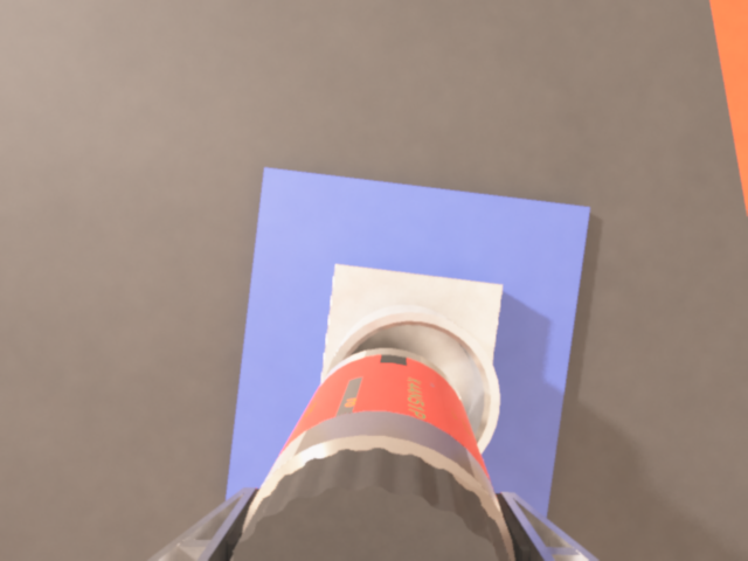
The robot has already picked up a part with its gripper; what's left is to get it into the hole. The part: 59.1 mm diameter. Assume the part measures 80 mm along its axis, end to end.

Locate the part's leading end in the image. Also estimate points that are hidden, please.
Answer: [387, 421]

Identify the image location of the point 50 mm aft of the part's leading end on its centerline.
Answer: [378, 514]

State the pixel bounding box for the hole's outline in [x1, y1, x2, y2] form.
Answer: [336, 325, 485, 474]

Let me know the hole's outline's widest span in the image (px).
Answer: 150 px

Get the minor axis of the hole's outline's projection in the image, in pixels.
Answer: 147 px

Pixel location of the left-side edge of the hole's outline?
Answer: [336, 410]

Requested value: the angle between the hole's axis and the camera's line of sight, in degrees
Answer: 20 degrees

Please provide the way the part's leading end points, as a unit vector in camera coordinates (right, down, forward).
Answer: [0.08, -0.10, 0.99]

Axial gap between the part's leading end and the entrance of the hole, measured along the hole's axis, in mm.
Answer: 9.7 mm

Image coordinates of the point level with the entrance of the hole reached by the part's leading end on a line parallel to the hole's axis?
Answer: [386, 411]

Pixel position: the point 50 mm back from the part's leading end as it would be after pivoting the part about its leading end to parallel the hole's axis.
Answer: [391, 499]

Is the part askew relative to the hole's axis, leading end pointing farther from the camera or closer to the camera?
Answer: Closer

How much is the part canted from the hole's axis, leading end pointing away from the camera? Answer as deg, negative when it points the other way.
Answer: -4

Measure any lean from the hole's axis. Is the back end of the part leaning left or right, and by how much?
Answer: Left, 4°

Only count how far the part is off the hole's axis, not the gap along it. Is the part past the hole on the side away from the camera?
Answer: Yes

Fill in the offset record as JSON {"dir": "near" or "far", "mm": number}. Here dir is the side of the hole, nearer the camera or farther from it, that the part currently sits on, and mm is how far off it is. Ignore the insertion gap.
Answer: {"dir": "far", "mm": 3.5}

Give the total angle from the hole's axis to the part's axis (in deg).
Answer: 6 degrees
